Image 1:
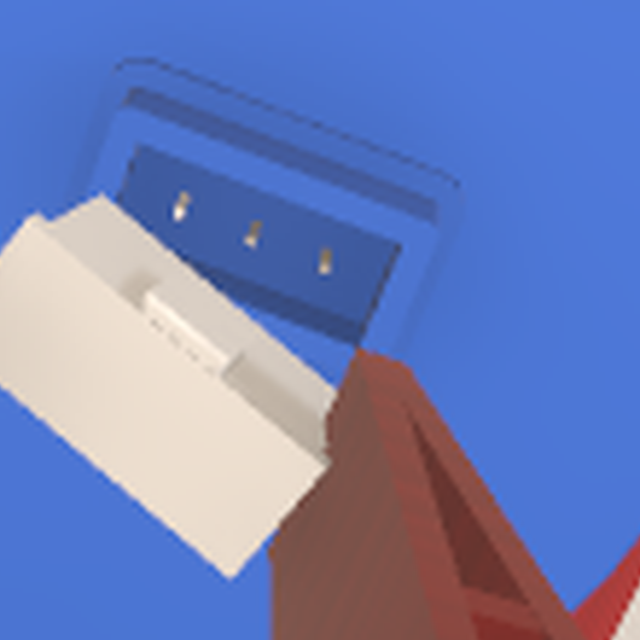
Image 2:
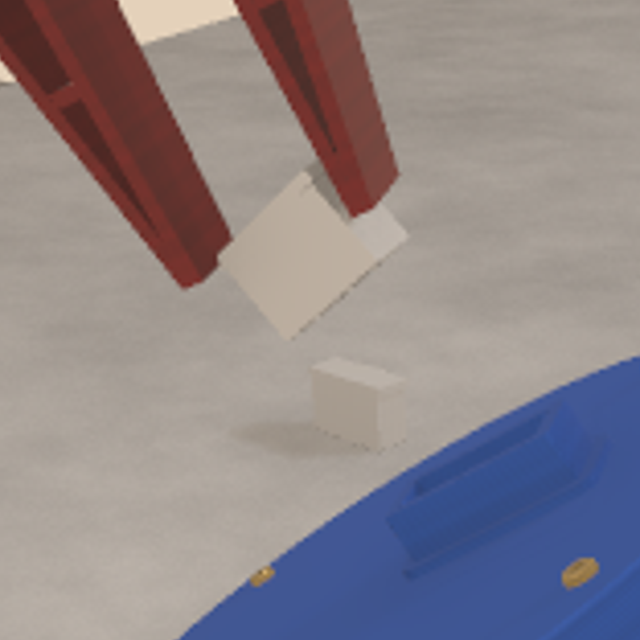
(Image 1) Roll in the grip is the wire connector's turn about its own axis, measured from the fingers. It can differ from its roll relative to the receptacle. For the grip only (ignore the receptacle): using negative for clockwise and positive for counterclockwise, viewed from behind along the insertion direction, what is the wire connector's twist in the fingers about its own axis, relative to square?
-18°
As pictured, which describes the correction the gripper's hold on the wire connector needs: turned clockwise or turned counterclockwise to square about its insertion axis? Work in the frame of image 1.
It needs to be turned counterclockwise.
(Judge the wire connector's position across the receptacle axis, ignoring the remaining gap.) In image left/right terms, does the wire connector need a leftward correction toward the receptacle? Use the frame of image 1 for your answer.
No
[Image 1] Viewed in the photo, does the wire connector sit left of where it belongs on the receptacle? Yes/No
Yes
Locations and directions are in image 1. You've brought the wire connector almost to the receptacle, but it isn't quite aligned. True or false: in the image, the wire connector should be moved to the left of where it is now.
False
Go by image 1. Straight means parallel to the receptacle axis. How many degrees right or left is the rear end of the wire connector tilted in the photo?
8° left.
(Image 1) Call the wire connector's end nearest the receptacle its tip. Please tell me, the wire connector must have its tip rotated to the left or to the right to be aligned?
To the left.
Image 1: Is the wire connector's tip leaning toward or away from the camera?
It's leaning away from the camera.
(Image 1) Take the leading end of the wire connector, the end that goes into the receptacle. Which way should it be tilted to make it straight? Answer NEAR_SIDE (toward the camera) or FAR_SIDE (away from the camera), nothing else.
NEAR_SIDE
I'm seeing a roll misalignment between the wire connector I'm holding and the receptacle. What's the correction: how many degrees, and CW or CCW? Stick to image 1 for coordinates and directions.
17° CCW
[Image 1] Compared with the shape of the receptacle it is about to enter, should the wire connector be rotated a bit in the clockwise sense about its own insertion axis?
No
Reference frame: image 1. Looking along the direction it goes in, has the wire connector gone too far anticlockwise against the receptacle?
No
